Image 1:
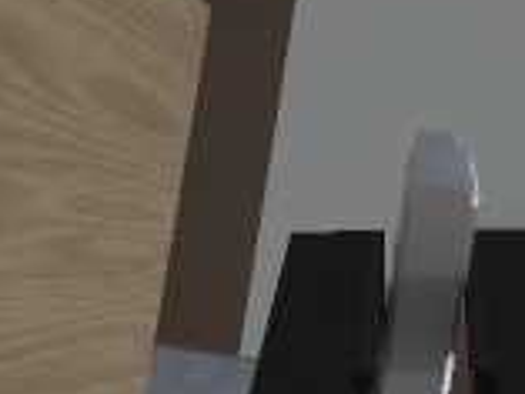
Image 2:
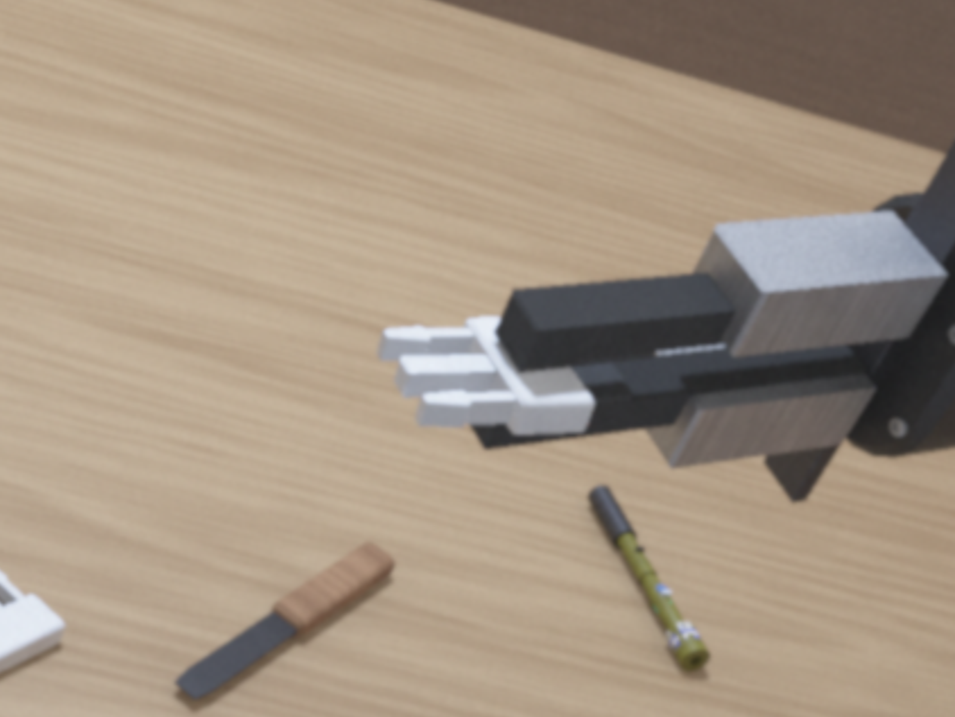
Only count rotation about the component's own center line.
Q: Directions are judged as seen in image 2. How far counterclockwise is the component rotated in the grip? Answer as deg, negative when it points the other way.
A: +9
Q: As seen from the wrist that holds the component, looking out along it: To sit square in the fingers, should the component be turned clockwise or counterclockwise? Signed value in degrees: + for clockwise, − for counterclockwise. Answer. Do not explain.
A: -9
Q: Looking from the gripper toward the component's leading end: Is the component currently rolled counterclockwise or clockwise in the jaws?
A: Clockwise
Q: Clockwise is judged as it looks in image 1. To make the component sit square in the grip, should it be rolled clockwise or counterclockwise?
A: Counterclockwise
